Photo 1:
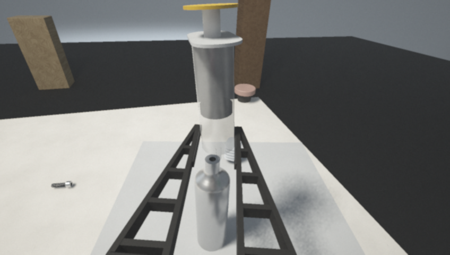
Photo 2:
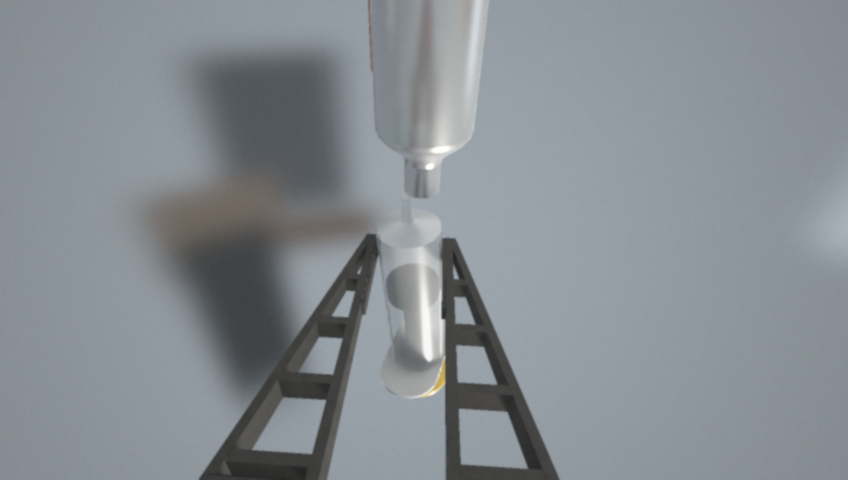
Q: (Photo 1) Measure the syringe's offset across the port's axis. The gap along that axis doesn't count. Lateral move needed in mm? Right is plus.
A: -4.9 mm
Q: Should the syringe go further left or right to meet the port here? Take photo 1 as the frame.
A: left
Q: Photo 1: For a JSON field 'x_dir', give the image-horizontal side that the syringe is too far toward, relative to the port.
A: right
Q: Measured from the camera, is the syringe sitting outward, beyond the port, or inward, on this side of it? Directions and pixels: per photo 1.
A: Inward
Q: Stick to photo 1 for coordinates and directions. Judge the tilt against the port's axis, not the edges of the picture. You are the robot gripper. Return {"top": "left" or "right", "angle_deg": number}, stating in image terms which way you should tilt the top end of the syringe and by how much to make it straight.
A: {"top": "right", "angle_deg": 4}
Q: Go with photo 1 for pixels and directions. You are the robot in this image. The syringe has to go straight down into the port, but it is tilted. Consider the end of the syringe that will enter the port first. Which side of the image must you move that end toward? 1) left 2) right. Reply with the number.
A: 1
